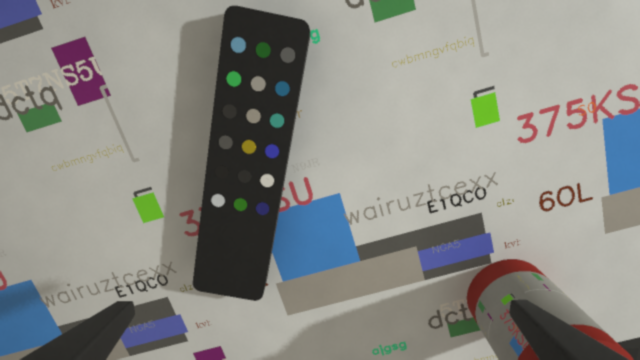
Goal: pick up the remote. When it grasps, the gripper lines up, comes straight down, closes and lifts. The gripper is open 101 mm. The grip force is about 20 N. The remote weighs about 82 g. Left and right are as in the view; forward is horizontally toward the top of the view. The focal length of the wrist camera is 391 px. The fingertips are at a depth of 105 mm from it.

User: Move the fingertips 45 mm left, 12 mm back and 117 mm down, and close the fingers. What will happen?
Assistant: It's held firmly, and lifts cleanly.

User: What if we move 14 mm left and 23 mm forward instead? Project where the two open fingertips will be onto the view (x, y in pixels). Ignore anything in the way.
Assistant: [66, 228] and [466, 226]

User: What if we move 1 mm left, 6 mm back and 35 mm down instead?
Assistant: [177, 265] and [458, 264]
